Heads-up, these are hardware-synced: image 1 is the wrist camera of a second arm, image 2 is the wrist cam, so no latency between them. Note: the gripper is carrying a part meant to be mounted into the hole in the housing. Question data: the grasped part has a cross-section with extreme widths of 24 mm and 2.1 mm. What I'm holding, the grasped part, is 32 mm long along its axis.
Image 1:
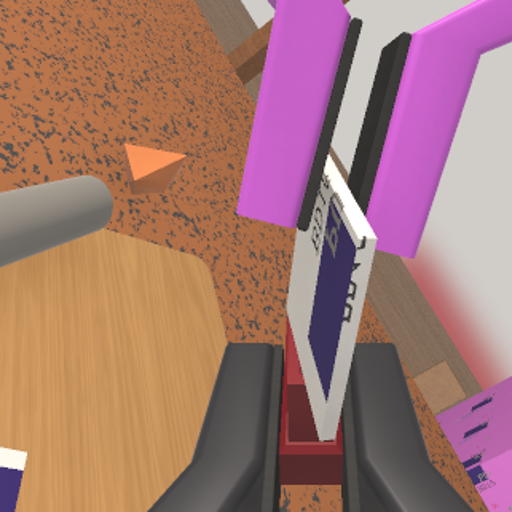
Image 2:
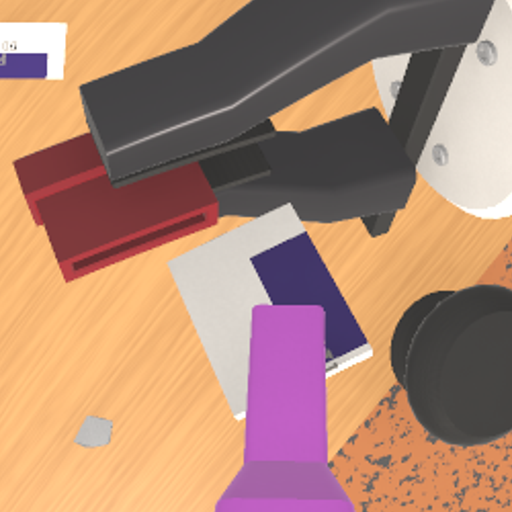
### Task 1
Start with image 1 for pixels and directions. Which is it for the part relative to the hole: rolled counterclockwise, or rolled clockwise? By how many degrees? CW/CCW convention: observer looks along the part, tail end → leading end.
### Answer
13 degrees counterclockwise
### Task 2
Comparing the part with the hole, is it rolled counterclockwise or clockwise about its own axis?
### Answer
Counterclockwise
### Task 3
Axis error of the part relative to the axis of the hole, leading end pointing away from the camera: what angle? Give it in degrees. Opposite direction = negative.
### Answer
-2
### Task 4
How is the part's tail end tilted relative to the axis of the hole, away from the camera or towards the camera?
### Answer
Away
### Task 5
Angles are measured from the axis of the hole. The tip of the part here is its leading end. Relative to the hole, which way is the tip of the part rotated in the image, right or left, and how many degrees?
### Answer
Left, 7 degrees
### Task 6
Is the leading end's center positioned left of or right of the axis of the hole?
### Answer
Left
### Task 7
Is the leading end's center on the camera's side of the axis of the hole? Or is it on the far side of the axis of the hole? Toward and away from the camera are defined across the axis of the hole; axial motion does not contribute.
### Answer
Camera's side
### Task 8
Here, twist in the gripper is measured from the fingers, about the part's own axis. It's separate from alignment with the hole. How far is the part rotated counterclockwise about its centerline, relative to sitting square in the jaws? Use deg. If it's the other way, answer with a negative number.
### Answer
15
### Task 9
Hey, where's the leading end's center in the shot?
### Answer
[307, 365]
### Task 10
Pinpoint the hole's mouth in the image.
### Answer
[311, 313]
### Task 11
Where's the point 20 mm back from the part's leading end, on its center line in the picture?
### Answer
[324, 258]
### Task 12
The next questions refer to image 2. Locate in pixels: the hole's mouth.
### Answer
[140, 242]
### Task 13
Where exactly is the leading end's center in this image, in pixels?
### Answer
[229, 234]
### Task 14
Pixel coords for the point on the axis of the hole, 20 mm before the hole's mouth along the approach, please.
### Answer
[184, 339]
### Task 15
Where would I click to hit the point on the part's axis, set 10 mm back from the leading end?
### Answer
[250, 277]
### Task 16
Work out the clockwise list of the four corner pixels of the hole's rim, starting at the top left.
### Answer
[72, 264], [206, 213], [206, 222], [75, 272]
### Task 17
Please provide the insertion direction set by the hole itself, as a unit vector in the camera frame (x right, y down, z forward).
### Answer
[-0.43, -0.87, 0.24]
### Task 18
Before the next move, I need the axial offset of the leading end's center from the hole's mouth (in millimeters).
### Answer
4.5
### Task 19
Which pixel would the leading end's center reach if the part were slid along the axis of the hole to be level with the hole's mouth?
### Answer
[219, 214]
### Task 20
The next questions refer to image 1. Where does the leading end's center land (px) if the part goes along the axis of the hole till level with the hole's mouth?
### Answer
[307, 386]
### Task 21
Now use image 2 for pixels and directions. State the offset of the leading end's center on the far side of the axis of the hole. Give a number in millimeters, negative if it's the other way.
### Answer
3.3
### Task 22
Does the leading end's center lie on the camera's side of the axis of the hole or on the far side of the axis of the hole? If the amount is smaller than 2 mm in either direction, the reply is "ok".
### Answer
Far side
